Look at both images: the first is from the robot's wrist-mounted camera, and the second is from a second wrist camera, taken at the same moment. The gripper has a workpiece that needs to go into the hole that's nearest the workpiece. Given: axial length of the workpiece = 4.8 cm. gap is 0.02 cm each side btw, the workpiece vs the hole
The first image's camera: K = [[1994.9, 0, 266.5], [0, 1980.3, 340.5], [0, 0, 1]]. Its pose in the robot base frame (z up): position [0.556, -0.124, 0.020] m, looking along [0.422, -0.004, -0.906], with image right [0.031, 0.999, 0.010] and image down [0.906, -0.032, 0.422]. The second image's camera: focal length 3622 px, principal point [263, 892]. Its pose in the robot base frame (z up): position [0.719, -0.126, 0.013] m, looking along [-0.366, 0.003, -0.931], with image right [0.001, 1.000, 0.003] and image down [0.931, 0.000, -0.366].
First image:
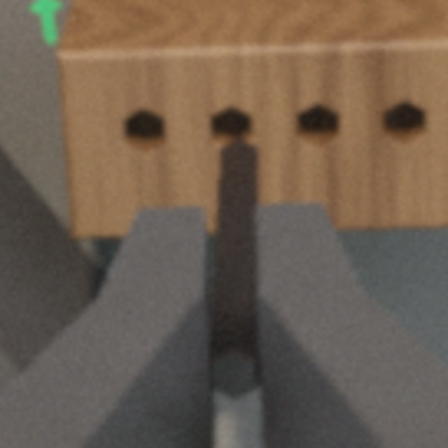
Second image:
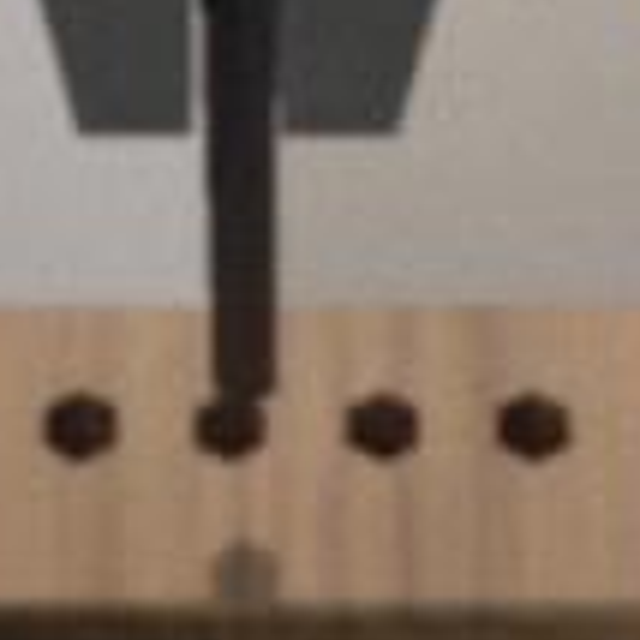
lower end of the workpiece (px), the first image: [239, 157]
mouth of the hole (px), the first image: [231, 129]
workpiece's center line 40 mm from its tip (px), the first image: [235, 330]
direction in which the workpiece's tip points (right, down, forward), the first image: [0.00, -0.42, 0.91]
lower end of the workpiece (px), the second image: [244, 378]
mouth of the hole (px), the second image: [230, 426]
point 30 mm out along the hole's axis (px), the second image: [227, 128]
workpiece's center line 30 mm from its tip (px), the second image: [240, 59]
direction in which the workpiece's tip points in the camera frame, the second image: [0.00, 0.37, 0.93]
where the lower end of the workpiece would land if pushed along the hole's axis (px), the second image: [245, 436]
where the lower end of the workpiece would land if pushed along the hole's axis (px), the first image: [239, 135]

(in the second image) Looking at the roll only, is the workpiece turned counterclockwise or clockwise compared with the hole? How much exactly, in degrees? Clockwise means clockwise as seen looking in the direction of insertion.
0°

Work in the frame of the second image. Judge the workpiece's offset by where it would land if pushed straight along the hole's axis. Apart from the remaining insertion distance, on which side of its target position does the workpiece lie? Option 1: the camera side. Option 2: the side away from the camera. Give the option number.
1

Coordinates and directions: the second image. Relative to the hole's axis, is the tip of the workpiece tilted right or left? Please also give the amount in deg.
0°

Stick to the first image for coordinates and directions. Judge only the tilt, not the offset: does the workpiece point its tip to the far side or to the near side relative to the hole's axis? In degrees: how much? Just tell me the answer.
0°
